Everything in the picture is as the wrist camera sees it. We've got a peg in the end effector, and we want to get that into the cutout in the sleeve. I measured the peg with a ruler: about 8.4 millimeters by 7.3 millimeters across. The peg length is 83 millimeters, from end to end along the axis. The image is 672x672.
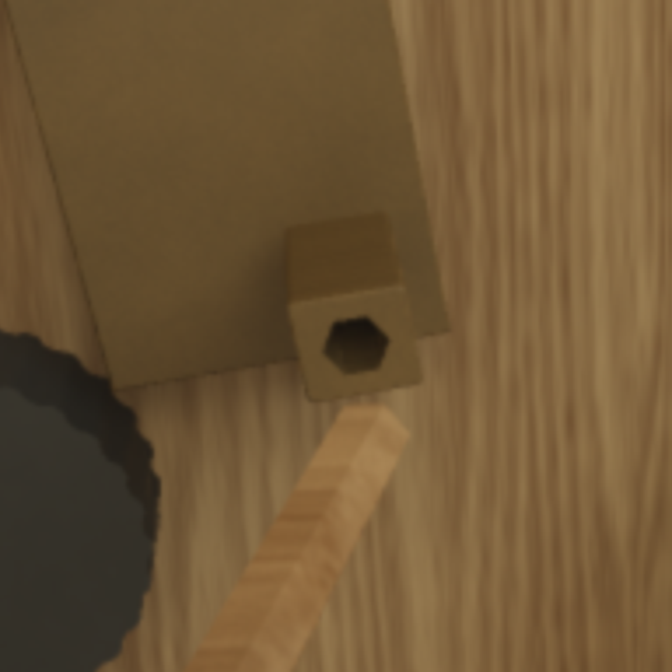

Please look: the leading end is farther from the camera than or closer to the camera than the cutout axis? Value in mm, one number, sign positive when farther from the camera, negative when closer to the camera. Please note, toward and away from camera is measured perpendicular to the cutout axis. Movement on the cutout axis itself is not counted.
-6
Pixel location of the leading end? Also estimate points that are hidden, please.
[370, 434]
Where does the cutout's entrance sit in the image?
[356, 345]
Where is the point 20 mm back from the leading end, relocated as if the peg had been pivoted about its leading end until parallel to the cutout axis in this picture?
[381, 515]
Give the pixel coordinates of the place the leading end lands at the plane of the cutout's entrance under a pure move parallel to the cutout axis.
[352, 299]
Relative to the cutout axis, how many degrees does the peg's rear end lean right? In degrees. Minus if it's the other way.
-16
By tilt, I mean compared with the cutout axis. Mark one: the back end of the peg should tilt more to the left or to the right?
right
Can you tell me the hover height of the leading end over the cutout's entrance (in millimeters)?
46
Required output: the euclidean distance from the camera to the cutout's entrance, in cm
23.2 cm
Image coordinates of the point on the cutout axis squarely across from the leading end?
[375, 489]
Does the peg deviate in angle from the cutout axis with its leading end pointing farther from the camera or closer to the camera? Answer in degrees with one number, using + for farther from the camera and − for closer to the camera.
-1
